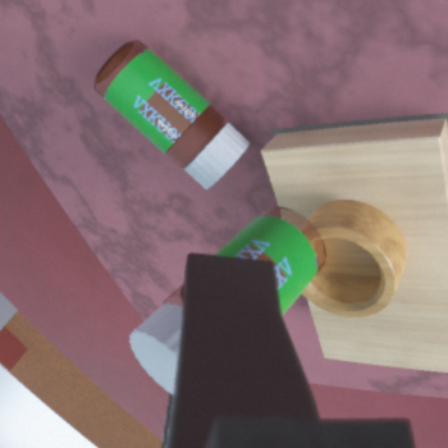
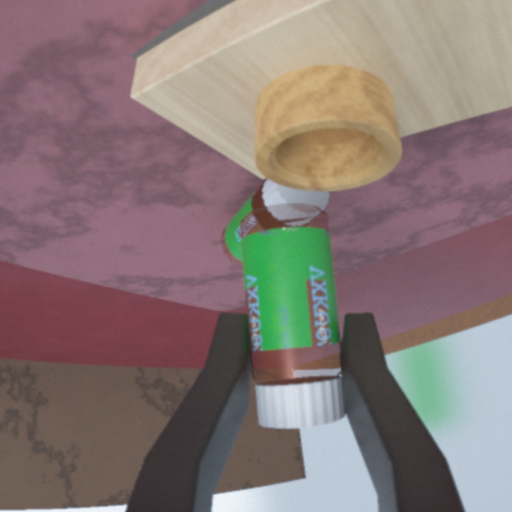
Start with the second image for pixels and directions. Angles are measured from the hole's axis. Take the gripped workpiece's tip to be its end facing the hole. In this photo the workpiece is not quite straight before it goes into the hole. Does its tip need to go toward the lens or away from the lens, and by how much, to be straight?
Away from the lens, 8°

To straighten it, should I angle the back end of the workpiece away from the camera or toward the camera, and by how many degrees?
Toward the camera, 8 degrees

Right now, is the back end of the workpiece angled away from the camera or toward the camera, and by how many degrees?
Away from the camera, 8 degrees

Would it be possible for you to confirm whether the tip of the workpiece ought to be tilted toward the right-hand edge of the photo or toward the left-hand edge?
It ought to be tilted toward the right-hand edge.

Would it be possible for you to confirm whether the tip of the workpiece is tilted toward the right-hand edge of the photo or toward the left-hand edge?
It is tilted toward the left-hand edge.

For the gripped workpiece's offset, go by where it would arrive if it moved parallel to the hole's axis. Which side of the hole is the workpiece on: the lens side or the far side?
the far side

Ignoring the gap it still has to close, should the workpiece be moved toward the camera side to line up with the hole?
Yes

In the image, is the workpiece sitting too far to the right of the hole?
No
